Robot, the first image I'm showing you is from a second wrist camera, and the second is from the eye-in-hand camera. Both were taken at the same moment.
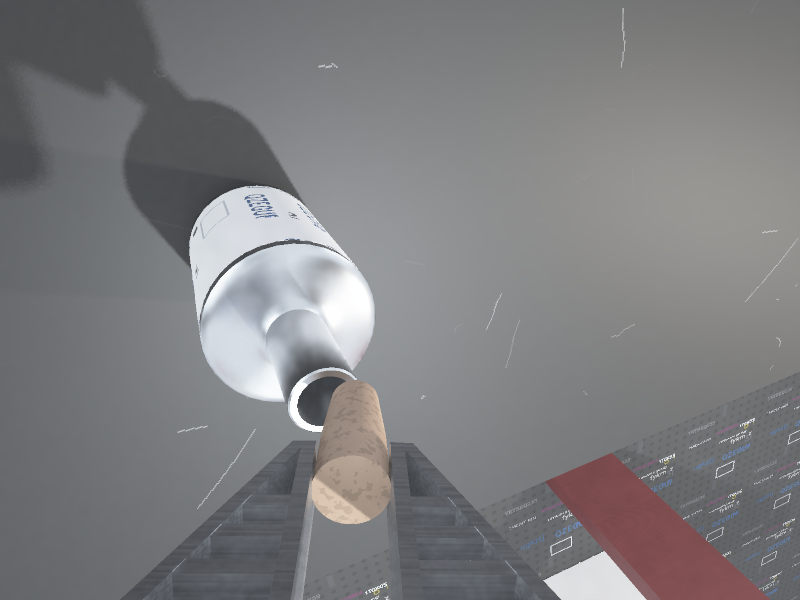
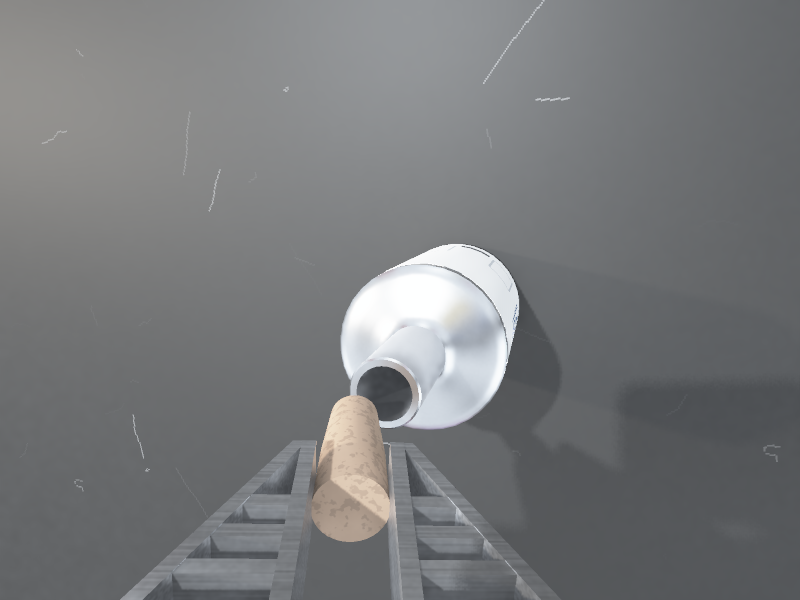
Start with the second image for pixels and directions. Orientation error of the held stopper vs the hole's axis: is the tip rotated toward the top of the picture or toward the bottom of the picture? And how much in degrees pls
Up, 7°

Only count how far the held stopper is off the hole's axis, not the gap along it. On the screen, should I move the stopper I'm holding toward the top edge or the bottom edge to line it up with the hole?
top

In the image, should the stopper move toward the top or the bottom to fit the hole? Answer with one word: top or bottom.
top
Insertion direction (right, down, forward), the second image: [0.25, -0.17, 0.95]
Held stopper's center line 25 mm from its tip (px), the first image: (351, 476)
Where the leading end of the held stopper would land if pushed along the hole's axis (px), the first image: (346, 385)
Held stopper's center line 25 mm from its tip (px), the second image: (351, 494)
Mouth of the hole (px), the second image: (384, 394)
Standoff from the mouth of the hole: 0.0060 m

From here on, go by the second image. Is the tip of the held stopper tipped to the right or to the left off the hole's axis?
Left
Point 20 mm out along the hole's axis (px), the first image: (353, 463)
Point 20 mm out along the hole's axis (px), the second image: (352, 432)
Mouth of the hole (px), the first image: (325, 401)
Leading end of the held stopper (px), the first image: (354, 401)
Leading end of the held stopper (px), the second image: (354, 416)
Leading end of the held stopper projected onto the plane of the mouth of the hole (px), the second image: (363, 405)
